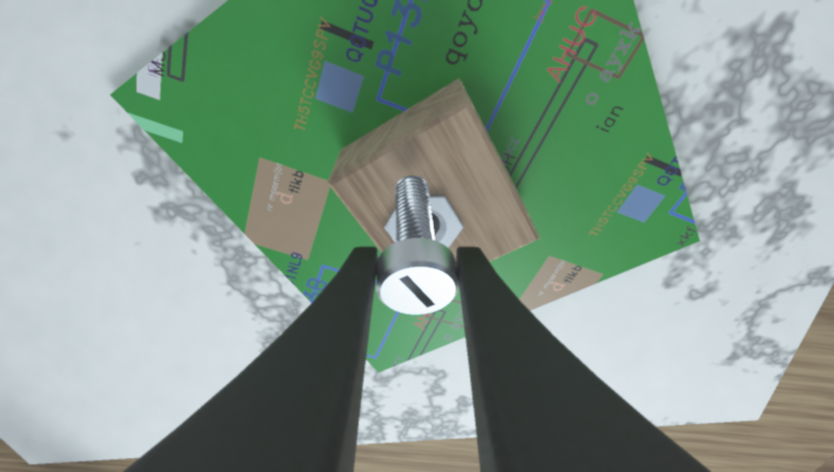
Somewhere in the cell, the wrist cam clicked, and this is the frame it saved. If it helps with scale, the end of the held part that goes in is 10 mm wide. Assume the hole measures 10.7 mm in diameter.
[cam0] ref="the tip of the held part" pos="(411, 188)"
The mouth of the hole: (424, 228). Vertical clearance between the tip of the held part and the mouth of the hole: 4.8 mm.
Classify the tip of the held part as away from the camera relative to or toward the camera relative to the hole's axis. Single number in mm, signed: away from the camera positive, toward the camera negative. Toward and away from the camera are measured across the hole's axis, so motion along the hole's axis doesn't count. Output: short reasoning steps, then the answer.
Leading end at (411, 188), hole at (424, 228)
Gap along the axis ≈ 4.8 mm
Pushed straight in, it lands at (412, 181)
Its miss has a component of 47.0 px toward the camera
Scale that way ≈ 2.8 px/mm
Offset = 47.0 / 2.8 = 16.8 mm
Answer: -16.8

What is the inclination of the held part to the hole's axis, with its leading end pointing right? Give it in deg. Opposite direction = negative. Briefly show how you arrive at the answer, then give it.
Leading end at (411, 188)
30 mm back along its center line: (416, 263)
If it were straight, that would be at (410, 244)
The difference has a component of 5.4 px right
At about 4.19 px/mm, that's 5.4 / 4.19 = 1.3 mm
Its back end leans asin(1.3 / 30) = 2° that way, so its leading end points left
Answer: -2

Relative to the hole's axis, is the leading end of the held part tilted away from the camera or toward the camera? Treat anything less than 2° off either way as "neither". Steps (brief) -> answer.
If it were straight, the held part would be seen about 26° from end-on
It's seen about 38° from end-on
Its back end leans 38 - 26 = 12° away from the camera, so its leading end points toward the camera
Answer: toward

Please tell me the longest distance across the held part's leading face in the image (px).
32 px

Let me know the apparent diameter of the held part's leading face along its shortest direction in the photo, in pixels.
26 px

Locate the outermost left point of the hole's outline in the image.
(407, 228)

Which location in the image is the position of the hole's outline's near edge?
(424, 213)

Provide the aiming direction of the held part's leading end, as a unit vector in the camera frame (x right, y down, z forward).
[-0.04, -0.69, 0.72]

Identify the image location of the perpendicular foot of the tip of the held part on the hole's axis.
(424, 236)
